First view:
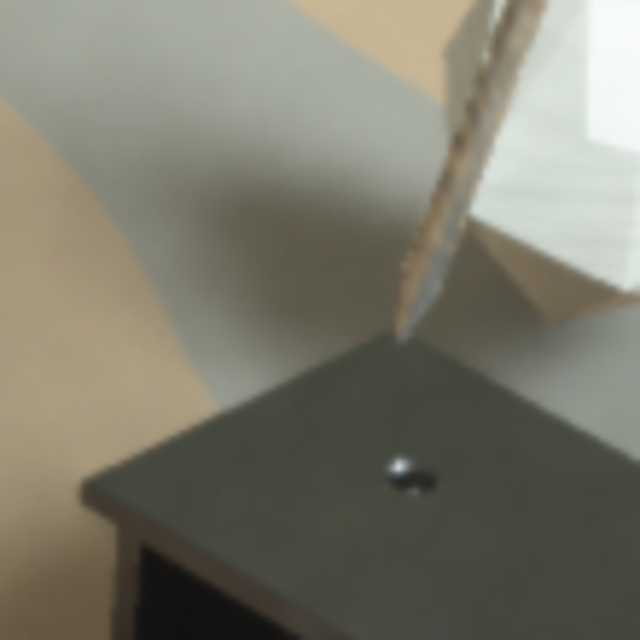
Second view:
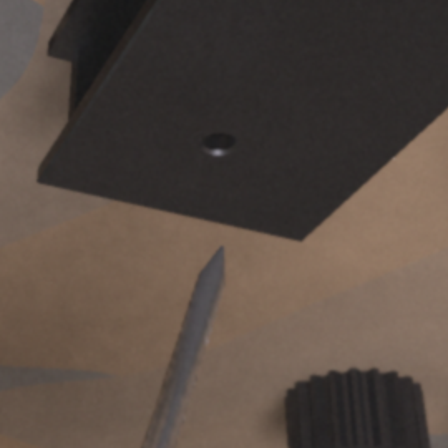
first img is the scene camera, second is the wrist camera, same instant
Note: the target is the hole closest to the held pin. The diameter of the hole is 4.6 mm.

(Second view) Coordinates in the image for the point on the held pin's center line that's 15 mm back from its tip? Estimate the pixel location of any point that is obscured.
[193, 338]
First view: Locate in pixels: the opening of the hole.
[411, 477]
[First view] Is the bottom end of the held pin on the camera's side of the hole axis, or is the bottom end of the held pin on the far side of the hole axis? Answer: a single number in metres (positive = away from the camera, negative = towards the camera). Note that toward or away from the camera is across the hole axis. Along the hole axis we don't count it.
0.0006
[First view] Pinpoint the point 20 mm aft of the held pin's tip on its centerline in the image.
[471, 149]
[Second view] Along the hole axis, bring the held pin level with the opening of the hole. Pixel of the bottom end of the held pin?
[219, 154]
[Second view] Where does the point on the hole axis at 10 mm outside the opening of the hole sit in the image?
[221, 206]
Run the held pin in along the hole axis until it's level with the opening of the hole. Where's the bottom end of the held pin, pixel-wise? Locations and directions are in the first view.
[385, 471]
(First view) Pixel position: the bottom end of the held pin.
[398, 341]
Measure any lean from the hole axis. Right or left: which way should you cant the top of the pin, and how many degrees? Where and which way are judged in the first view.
Left, 14 degrees
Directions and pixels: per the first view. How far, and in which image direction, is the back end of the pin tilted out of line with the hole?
14° to the right
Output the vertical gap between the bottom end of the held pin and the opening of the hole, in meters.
0.0146
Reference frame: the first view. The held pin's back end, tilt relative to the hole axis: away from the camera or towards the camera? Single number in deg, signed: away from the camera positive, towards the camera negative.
13
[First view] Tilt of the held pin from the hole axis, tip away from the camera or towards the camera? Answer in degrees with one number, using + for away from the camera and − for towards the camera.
-13
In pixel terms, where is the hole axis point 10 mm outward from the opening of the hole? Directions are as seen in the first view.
[421, 389]
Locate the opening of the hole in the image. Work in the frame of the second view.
[219, 144]
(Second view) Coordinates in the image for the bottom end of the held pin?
[222, 247]
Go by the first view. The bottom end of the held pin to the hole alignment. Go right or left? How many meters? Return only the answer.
0.0025 m right
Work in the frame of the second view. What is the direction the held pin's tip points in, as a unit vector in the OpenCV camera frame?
[0.27, -0.64, 0.71]
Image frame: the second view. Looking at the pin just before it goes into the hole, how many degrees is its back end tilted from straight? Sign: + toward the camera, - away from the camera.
+11°
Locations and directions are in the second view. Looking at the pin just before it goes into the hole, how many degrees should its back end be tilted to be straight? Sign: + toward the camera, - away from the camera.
-11°
